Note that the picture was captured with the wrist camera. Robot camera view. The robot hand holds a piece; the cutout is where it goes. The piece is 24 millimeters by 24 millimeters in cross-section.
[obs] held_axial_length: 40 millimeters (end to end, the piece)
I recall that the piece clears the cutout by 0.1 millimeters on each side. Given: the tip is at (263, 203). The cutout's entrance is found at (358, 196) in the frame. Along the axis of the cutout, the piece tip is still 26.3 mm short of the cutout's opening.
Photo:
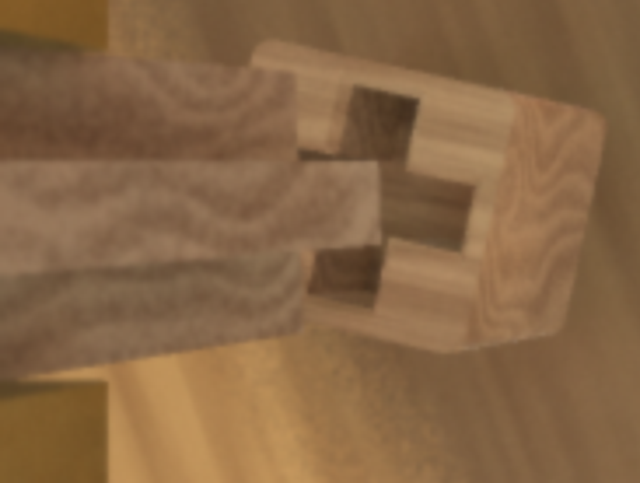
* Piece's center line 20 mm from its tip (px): (61, 210)
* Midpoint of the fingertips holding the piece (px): (18, 216)
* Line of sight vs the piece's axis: 42°
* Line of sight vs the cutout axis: 30°
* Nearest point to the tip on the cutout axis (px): (198, 189)
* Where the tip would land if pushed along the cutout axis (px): (412, 207)

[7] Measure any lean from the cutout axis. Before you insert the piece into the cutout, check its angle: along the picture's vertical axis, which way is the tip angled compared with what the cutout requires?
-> Up

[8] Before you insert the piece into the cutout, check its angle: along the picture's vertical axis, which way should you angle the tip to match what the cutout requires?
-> Down

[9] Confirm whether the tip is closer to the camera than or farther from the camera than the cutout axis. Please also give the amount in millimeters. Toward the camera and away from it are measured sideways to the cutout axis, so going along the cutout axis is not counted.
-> Closer, 6 mm

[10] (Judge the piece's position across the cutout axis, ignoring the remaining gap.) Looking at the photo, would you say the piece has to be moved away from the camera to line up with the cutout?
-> Yes

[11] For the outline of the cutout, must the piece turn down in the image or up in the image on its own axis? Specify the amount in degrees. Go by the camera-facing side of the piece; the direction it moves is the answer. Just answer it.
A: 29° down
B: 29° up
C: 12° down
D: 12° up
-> C

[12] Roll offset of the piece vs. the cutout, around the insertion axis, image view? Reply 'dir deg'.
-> ccw 12

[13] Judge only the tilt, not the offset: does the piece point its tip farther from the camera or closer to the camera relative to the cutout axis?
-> Closer

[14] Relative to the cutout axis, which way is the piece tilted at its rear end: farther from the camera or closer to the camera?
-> Farther
